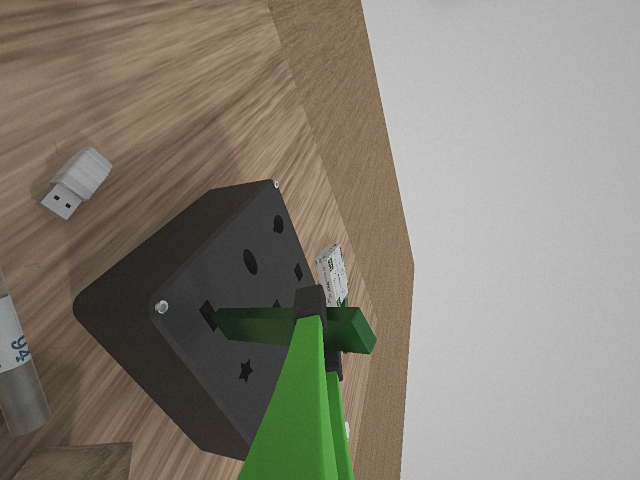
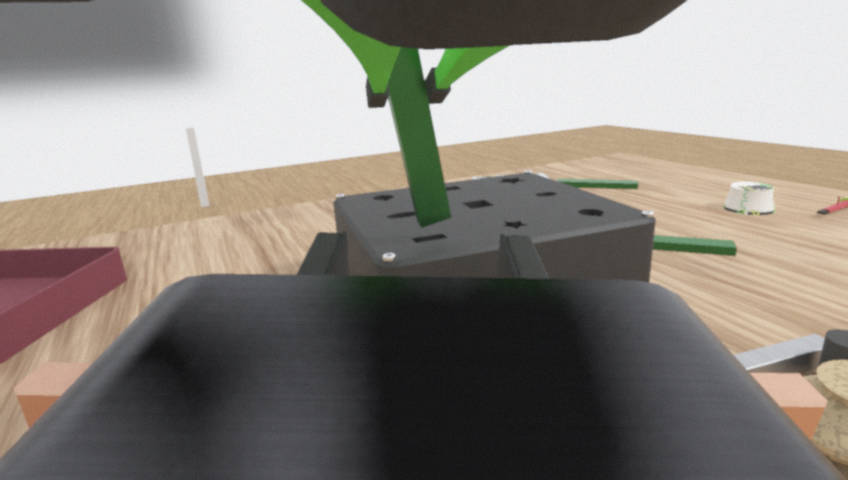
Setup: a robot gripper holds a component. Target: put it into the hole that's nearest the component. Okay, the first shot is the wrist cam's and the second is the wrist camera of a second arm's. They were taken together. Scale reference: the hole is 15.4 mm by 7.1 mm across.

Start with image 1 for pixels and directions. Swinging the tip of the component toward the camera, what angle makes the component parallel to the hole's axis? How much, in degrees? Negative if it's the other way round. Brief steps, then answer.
If it were straight, the component would be seen about 50° from end-on
It's seen about 33° from end-on
Its back end leans 50 - 33 = 17° toward the camera, so its tip points away from the camera
Final answer: 17

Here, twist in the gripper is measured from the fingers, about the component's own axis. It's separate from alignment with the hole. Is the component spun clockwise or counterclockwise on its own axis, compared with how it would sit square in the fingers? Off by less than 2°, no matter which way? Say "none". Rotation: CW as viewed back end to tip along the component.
Counterclockwise

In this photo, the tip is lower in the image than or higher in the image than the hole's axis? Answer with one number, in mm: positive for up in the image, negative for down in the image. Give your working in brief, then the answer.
Tip at (223, 323), hole at (210, 315)
Gap along the axis ≈ 9.0 mm
Pushed straight in, it lands at (208, 323)
Its miss has a component of 7.4 px down in the image
Scale that way ≈ 2.14 px/mm
Offset = 7.4 / 2.14 = 3.5 mm
Final answer: -3.5

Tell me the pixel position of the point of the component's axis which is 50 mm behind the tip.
(299, 327)

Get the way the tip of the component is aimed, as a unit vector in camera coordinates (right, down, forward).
[-0.76, 0.14, 0.64]

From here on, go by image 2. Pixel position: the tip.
(434, 220)

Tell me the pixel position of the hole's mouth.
(429, 238)

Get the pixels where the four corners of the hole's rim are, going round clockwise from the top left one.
(411, 238), (442, 233), (448, 237), (415, 243)

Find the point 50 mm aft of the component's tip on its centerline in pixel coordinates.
(411, 114)

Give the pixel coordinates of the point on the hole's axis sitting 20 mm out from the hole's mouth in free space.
(427, 195)

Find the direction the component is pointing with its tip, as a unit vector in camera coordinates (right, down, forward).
[0.19, 0.82, 0.54]

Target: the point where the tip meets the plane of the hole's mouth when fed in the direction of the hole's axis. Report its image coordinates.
(435, 239)

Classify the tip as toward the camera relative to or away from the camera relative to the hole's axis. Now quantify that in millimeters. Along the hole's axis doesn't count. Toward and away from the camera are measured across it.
Toward, 2.3 mm

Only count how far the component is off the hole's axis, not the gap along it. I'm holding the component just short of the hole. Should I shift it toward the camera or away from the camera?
I should shift it away from the camera.

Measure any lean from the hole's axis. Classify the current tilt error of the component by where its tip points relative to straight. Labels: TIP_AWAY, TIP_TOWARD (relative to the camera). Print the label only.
TIP_AWAY

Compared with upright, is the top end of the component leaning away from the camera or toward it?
toward
